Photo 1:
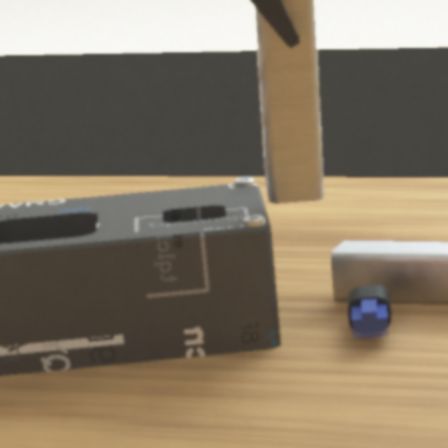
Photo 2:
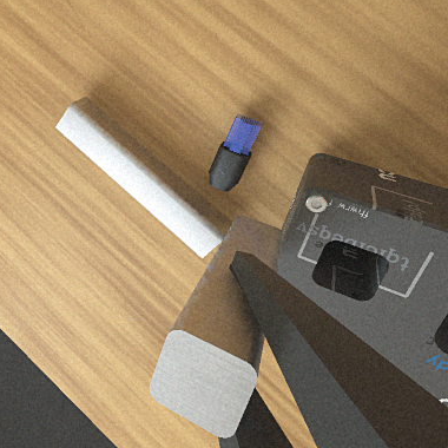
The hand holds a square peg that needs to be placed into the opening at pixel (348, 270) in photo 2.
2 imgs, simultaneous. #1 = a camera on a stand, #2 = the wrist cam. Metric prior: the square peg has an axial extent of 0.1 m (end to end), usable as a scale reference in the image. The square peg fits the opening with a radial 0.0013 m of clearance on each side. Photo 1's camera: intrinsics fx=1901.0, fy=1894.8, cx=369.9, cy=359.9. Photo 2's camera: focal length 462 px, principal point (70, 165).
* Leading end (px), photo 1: (294, 191)
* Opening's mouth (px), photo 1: (194, 213)
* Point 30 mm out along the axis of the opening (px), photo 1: (185, 126)
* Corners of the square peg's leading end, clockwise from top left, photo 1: (265, 182), (319, 177), (325, 200), (268, 204)
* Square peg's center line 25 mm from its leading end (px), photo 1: (290, 122)
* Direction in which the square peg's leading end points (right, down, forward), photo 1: [0.03, 0.87, 0.49]
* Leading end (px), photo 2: (253, 243)
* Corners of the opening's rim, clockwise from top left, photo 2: (328, 236), (393, 259), (368, 304), (308, 281)
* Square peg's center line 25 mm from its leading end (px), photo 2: (245, 263)
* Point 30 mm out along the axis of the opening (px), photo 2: (349, 318)
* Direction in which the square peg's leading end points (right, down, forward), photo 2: [0.46, -0.14, 0.88]
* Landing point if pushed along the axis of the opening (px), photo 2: (254, 237)
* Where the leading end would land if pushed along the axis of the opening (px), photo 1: (295, 204)

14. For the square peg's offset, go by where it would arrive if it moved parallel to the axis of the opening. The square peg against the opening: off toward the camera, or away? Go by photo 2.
toward the camera

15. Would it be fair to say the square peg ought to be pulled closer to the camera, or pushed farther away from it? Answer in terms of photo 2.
pushed

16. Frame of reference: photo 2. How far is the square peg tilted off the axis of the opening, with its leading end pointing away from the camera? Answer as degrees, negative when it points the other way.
11

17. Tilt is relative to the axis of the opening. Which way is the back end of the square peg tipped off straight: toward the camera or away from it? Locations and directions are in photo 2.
The back end is tipped toward the camera.

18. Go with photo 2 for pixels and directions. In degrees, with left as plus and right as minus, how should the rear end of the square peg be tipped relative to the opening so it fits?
+2°

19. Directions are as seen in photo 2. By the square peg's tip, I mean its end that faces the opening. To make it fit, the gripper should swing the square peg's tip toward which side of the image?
Right

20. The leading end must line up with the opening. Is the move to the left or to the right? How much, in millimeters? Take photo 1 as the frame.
35 mm left

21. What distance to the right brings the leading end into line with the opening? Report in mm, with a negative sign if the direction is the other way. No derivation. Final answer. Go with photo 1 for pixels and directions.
-35
